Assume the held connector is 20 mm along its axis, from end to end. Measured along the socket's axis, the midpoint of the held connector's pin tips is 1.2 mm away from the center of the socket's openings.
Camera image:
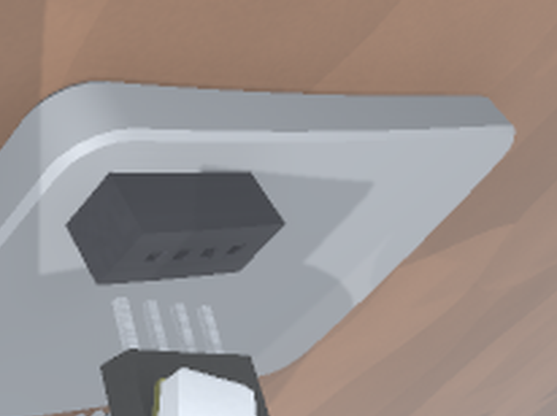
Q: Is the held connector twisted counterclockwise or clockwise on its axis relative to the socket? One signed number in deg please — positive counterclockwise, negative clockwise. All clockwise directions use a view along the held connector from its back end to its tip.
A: -2
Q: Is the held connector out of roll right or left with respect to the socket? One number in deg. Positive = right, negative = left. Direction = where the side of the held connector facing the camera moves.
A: 2
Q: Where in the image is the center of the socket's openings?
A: (195,254)
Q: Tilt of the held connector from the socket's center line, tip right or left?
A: Right
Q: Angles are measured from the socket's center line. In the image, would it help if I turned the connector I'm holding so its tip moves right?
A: No
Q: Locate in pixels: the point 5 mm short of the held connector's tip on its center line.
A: (174,348)
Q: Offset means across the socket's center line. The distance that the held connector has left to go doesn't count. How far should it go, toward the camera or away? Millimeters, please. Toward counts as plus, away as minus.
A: +4.7 mm
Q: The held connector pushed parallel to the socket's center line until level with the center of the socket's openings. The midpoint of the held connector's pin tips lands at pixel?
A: (157,295)
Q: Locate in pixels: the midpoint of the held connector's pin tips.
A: (162,304)
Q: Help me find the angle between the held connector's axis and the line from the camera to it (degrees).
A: 68 degrees
